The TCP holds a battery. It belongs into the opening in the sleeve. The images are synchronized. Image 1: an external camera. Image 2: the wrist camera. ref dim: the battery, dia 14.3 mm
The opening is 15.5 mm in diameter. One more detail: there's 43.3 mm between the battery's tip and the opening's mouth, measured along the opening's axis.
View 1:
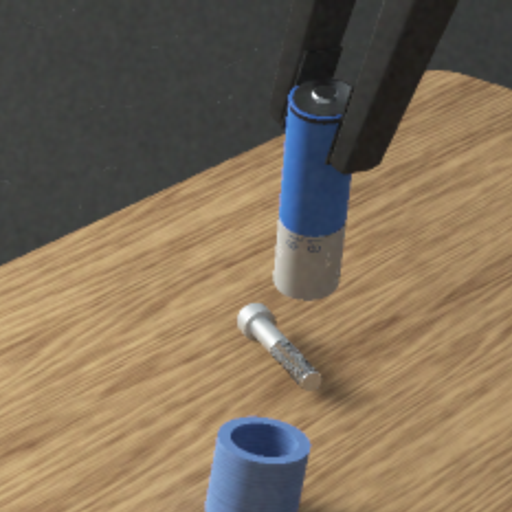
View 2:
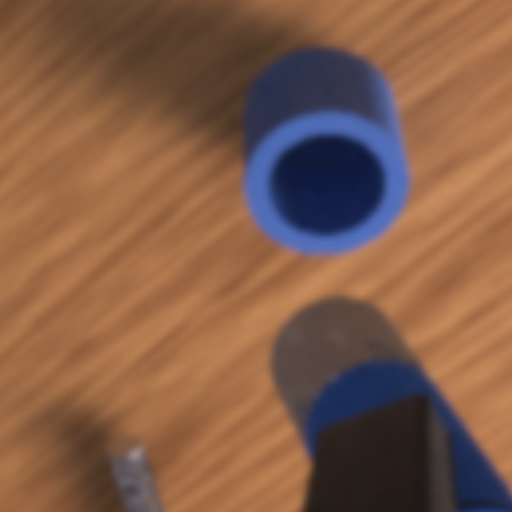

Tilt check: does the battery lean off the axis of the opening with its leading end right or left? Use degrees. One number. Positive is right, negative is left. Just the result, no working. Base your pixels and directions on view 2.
-10
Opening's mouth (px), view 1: [264, 439]

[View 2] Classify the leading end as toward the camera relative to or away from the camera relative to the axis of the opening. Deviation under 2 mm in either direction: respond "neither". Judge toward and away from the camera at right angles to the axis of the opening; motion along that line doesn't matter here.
Toward

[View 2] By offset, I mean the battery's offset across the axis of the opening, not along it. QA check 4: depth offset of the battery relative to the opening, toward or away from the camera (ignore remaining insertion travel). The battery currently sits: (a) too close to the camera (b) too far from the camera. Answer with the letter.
a
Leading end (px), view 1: [306, 280]
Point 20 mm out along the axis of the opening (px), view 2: [336, 266]
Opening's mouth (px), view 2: [327, 185]

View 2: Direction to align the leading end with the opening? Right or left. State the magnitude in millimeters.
1.2 mm right

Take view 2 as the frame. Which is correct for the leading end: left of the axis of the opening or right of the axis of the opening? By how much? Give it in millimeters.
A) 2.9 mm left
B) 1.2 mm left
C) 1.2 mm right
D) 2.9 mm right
B
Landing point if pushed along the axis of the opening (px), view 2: [315, 163]

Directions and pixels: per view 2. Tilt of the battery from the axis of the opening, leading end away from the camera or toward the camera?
Away

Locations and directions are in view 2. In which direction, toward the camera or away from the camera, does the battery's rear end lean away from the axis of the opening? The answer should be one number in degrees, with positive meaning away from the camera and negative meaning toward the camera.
-12
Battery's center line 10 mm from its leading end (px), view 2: [356, 393]
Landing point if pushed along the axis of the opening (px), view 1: [274, 447]
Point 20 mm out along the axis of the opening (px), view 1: [278, 365]
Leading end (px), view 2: [334, 357]

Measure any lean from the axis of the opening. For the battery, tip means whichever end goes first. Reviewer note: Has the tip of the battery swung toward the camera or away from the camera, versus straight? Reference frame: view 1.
The tip has swung 16° away from the camera.

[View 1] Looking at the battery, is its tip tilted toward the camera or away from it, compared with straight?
away

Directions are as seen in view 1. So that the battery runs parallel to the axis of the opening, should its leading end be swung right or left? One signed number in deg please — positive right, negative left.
-4

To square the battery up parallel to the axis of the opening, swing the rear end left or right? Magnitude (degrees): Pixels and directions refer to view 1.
4° right
